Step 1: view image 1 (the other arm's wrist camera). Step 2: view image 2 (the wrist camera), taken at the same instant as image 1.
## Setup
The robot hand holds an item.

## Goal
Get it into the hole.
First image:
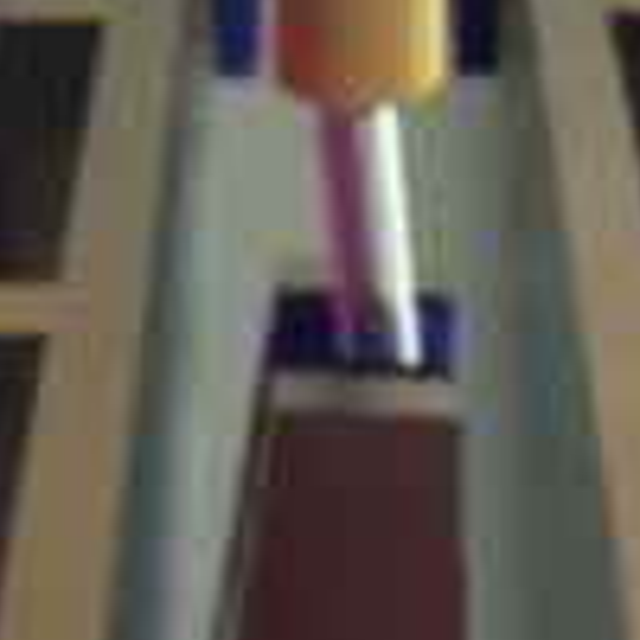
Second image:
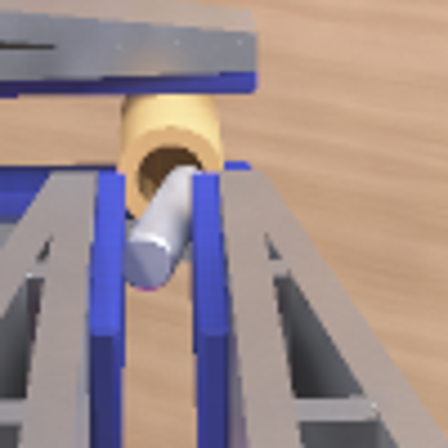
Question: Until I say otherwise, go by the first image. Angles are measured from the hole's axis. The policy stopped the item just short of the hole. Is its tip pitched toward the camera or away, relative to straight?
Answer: Its tip is pitched away from the camera.
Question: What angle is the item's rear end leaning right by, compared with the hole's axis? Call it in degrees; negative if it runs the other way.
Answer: 5
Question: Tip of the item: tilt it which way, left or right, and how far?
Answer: 5° to the right
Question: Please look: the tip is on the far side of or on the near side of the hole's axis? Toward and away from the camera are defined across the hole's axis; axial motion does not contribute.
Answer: Far side
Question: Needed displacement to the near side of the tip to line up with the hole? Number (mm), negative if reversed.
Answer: 1.6
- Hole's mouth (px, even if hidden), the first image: (357, 71)
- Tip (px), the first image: (351, 100)
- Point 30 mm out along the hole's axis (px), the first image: (363, 464)
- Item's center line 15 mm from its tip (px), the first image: (374, 313)
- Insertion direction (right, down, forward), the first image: [-0.02, -0.95, -0.32]
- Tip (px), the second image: (187, 190)
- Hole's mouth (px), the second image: (170, 178)
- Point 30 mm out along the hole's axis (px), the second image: (173, 275)
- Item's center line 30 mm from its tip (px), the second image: (146, 262)
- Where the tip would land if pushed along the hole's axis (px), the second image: (187, 181)
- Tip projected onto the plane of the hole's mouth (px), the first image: (350, 59)
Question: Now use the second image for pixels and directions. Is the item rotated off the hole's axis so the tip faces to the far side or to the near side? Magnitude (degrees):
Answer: Far side, 5°
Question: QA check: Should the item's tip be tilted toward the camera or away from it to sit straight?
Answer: The tip should be tilted 5° toward the camera.
